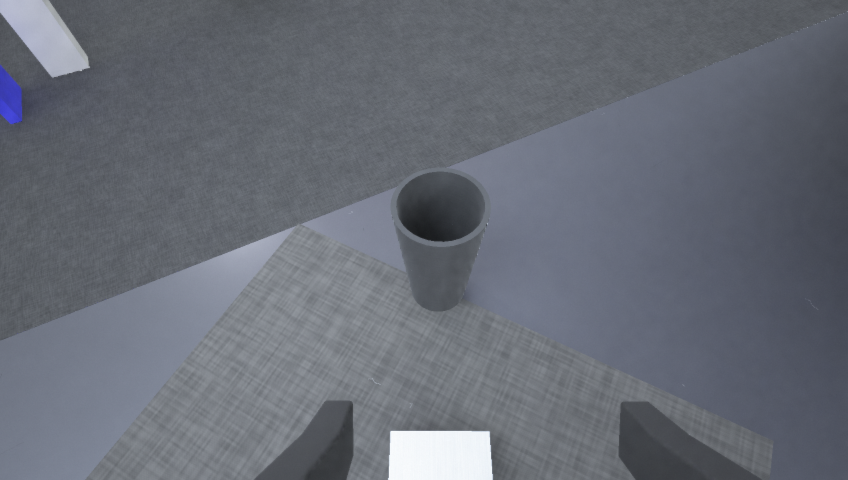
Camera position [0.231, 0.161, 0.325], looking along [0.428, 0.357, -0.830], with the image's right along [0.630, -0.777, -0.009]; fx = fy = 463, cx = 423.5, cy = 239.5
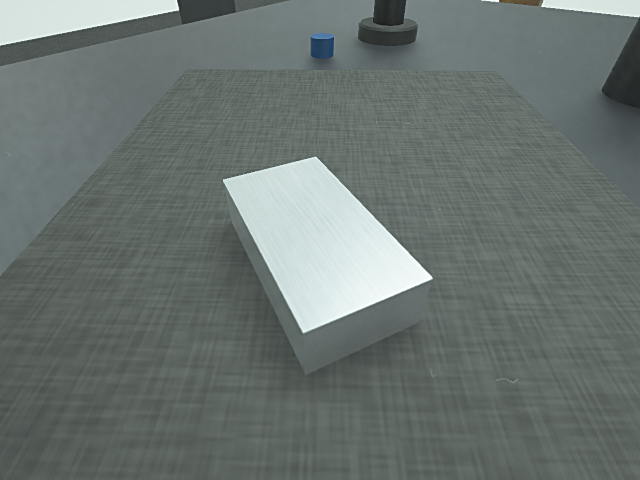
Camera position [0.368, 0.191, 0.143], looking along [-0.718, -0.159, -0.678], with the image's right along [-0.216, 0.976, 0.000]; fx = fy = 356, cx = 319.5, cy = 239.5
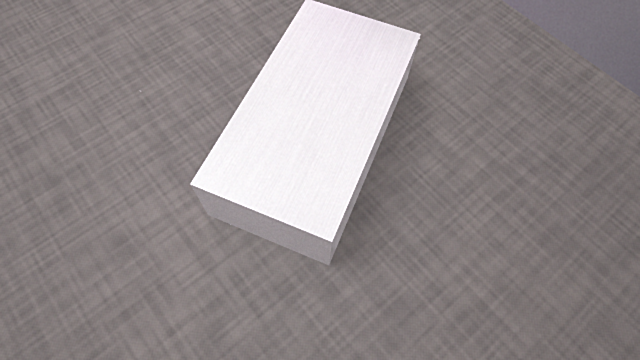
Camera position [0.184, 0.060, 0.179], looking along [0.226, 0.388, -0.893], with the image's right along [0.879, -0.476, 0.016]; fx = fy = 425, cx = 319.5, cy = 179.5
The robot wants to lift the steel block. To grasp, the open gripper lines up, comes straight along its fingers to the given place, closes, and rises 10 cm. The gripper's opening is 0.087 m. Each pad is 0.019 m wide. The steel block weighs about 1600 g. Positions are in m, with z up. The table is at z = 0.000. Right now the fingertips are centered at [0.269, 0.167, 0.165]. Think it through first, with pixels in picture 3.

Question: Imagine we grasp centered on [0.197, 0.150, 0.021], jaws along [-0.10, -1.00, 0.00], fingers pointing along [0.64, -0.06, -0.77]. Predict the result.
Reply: Open fingertips: [211, 89] and [276, 259]
Their height above the table: 0.021 m
Way in: clear.
The fingers overlap it by 0.020 m from their tips.
They meet a corner or a slope.
That's too steep for friction to hold.
Answer: It slips out as the fingers close.
